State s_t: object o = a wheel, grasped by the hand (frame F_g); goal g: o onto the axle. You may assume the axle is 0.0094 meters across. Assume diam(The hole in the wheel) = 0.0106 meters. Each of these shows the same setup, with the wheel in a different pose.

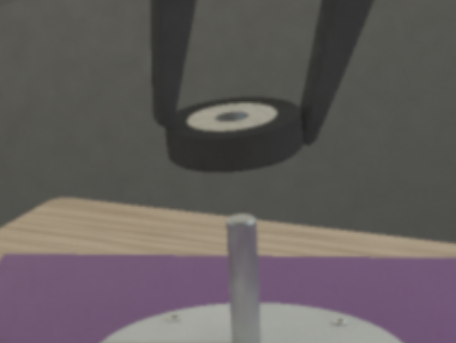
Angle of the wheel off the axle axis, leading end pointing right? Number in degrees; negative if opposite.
3
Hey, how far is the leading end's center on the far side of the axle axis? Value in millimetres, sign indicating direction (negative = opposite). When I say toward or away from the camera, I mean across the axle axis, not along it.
1
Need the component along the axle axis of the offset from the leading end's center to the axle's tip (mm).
22

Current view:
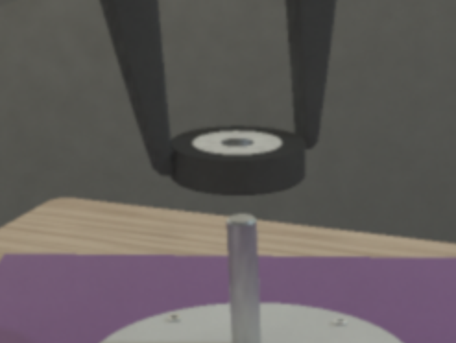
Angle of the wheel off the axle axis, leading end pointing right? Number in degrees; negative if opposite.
-2
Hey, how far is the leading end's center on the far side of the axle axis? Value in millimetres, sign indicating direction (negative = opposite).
2
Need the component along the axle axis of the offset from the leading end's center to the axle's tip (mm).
13

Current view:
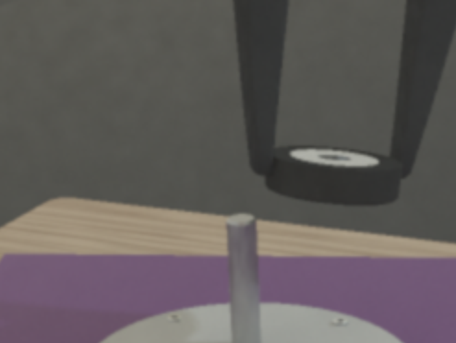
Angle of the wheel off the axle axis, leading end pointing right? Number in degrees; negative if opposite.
-7
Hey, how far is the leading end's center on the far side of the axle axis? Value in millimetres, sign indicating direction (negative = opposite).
13
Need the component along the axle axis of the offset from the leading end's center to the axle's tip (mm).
4

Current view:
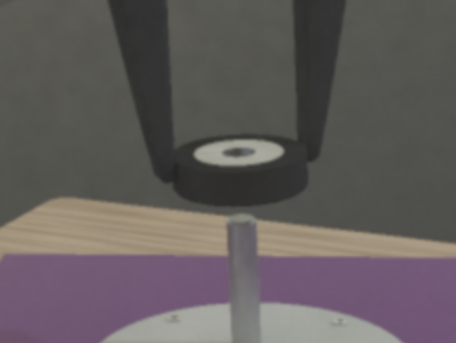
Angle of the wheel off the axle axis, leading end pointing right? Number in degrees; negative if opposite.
0
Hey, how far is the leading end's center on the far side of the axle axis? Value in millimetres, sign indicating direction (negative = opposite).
0
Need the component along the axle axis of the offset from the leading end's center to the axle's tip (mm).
10

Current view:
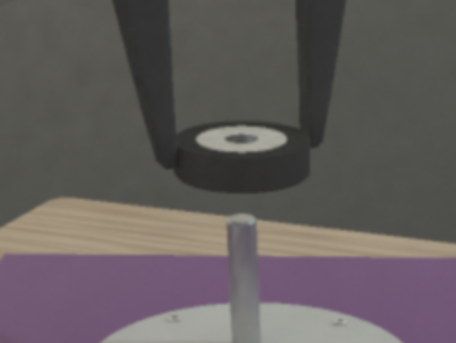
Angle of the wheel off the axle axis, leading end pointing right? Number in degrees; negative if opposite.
-2
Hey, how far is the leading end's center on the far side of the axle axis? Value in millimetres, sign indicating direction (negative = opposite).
-1
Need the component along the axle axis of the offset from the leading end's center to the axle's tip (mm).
15

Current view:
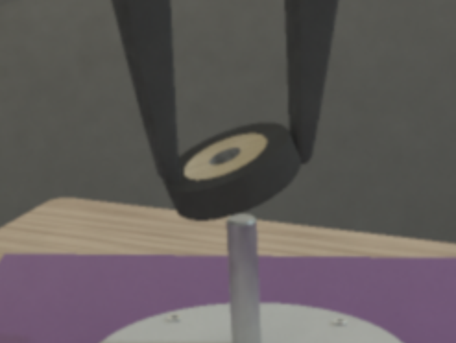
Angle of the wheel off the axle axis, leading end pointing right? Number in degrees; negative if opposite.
20
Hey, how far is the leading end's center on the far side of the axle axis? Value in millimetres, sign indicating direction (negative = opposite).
1
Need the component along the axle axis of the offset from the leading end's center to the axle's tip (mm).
10

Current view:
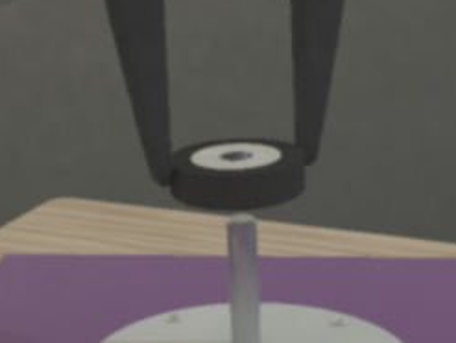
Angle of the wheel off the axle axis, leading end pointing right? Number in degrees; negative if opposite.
0
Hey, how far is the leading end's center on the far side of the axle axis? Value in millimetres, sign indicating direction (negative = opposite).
-1
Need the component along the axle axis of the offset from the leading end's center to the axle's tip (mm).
10

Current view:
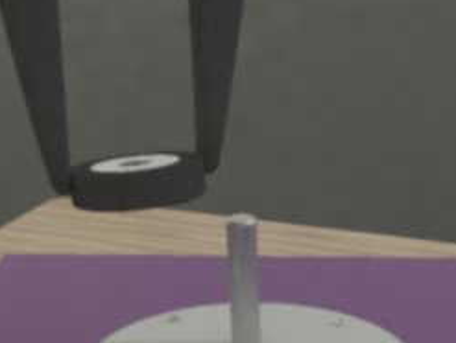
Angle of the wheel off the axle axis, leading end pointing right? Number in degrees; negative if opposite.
3
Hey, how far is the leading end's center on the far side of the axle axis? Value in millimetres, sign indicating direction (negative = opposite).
-9
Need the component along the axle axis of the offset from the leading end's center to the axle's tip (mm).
11
